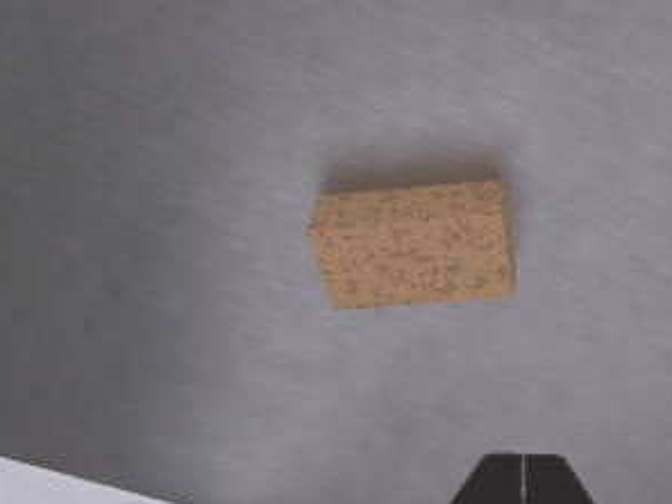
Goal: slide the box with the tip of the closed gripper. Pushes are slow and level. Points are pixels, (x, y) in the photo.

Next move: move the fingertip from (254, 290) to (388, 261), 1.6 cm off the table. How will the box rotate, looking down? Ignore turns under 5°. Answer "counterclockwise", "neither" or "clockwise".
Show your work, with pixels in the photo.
In the photo, it goes mostly right.
The center of mass is at (416, 246). Projected to the push's height, it's at (415, 256).
The push's line passes through the center of mass.
Pushing right, through the center of mass, slides it with almost no turn.
Answer: neither
